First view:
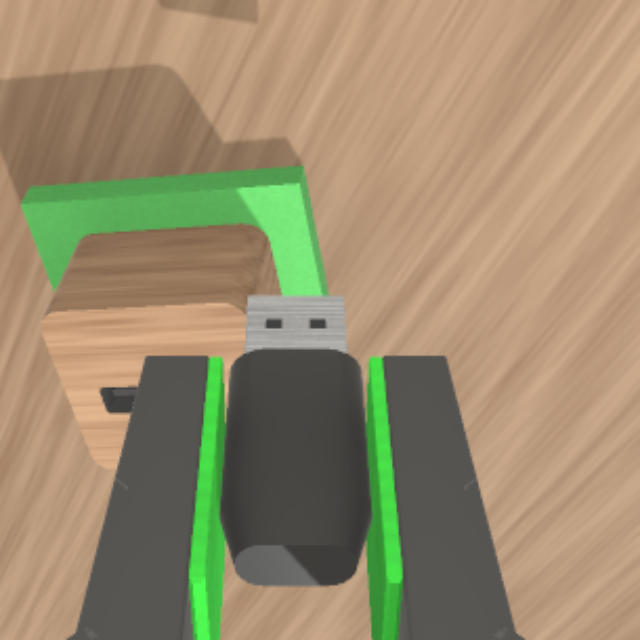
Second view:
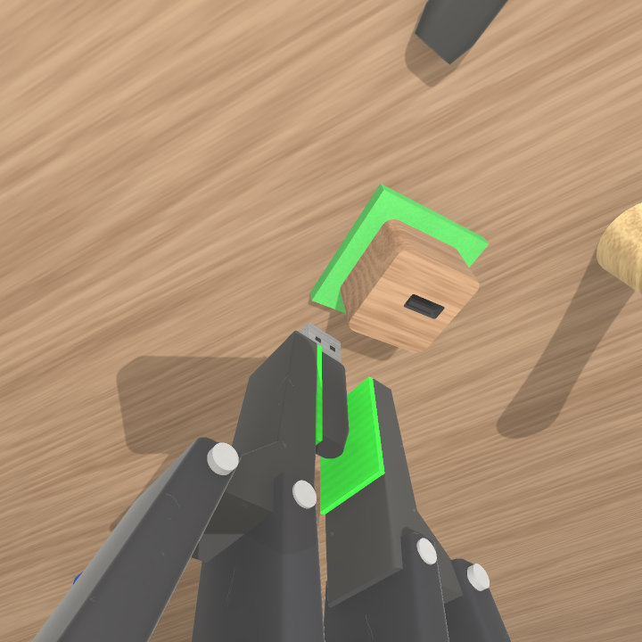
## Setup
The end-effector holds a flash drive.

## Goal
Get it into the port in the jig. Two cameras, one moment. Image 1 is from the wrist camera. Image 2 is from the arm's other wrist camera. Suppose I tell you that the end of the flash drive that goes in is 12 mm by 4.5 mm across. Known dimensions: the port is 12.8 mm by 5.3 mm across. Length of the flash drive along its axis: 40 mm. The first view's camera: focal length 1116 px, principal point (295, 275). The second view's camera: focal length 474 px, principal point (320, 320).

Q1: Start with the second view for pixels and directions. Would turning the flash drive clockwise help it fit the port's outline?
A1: No.
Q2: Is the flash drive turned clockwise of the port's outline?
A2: Yes.
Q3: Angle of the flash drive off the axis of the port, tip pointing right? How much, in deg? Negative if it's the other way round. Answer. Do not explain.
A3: 6
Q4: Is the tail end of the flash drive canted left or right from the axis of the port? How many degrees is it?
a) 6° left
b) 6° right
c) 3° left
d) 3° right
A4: a
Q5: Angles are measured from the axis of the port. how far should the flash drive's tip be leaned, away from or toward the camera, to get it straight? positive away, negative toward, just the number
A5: -5°
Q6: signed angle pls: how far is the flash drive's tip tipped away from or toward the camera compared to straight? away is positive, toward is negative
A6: +5°
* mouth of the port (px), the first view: (144, 399)
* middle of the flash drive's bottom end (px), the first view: (295, 309)
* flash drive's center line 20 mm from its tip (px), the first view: (295, 421)
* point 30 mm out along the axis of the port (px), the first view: (88, 571)
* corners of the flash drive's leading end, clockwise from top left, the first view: (247, 294), (344, 294), (343, 323), (248, 323)
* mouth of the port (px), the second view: (424, 306)
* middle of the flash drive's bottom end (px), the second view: (320, 336)
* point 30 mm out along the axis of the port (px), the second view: (457, 378)
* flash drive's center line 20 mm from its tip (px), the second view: (320, 383)
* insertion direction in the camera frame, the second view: [-0.12, -0.63, 0.77]
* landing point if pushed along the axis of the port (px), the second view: (318, 325)
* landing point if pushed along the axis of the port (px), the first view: (300, 283)
